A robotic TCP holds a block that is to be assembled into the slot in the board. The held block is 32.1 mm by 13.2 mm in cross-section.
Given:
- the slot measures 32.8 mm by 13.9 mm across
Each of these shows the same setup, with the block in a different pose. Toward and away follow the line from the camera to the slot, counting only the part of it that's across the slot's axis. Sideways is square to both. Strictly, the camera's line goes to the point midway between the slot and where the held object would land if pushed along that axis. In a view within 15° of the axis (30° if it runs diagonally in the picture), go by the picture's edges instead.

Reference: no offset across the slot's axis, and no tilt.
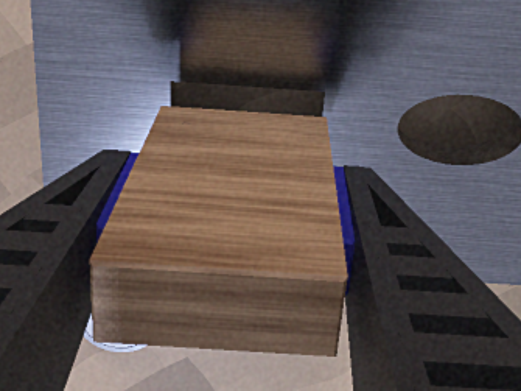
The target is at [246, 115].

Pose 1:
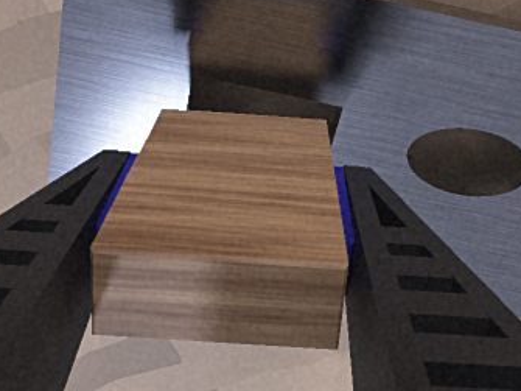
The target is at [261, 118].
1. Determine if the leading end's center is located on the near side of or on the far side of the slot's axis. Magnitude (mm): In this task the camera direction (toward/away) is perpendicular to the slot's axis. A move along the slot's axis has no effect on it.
0 mm
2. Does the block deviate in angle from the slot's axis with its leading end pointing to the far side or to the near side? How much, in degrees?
7° to the far side

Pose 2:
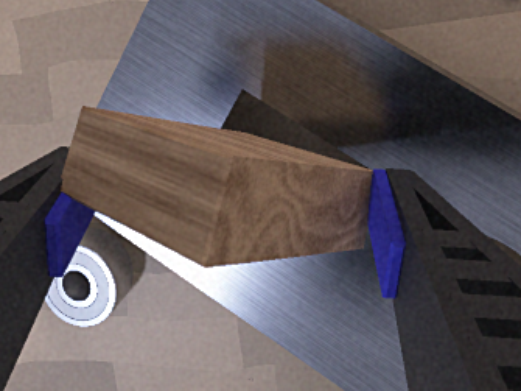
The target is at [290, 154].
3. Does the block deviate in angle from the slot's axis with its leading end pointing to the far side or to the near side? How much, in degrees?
9° to the far side

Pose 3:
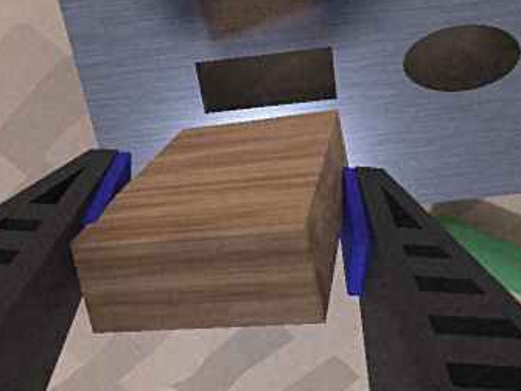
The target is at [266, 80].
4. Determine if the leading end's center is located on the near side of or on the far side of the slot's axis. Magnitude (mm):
2 mm to the far side
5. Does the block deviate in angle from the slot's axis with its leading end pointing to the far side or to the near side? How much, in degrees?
8° to the far side

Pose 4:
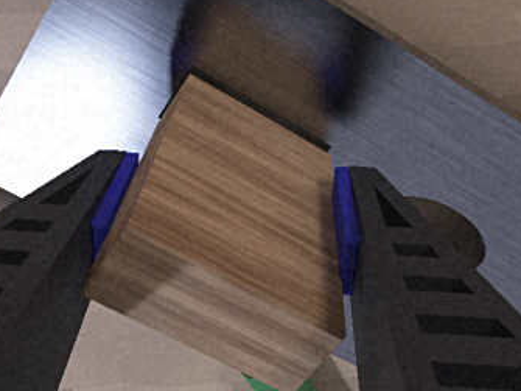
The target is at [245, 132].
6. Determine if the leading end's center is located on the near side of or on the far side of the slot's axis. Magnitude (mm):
0 mm
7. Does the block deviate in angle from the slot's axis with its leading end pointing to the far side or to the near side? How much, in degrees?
0°

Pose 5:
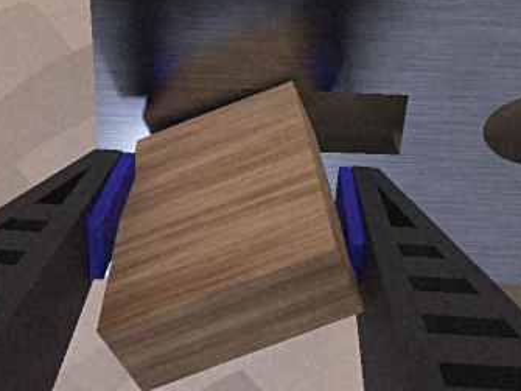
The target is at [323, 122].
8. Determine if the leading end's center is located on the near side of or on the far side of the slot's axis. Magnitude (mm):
1 mm to the far side
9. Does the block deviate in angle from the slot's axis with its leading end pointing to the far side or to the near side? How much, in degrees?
3° to the near side

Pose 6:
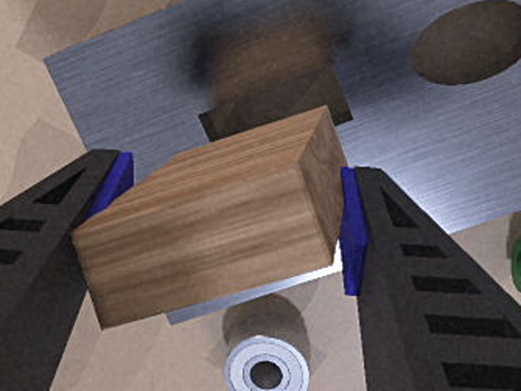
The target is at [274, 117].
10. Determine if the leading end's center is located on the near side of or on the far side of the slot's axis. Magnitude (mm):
3 mm to the far side
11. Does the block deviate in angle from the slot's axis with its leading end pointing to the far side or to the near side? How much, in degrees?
7° to the far side

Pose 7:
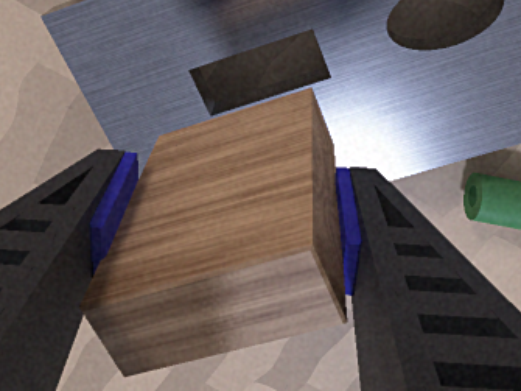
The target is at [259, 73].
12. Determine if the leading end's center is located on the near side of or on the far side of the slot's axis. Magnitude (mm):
0 mm
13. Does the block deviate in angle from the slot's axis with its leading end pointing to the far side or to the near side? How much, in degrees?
0°
